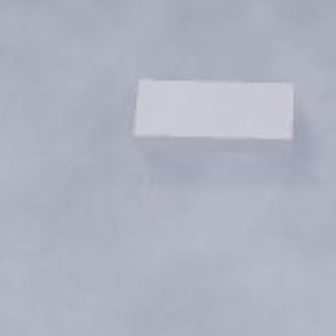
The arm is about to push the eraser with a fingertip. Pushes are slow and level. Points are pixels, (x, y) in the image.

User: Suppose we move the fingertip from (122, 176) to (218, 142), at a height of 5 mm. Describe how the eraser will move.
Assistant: It slides along with almost no turn.
